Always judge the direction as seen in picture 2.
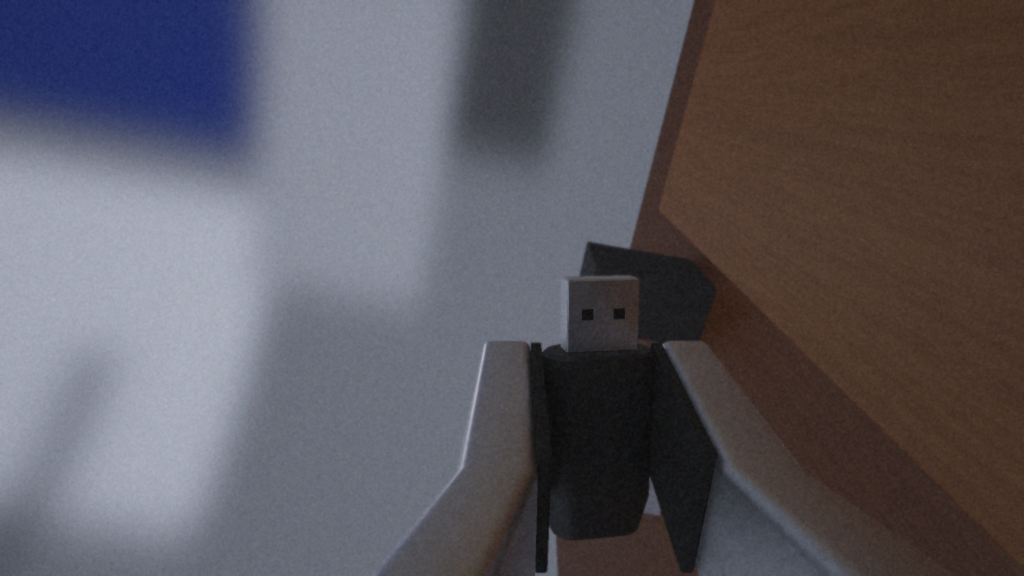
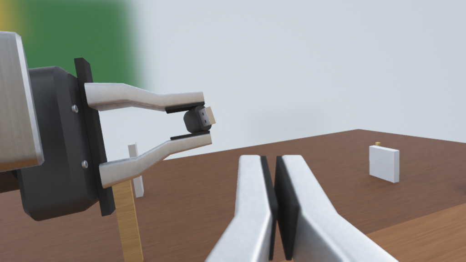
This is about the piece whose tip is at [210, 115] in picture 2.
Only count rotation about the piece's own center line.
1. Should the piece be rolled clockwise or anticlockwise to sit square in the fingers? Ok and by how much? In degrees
9.2 degrees clockwise

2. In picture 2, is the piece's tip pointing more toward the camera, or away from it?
toward

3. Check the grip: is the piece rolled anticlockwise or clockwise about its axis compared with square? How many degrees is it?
9.2 degrees anticlockwise
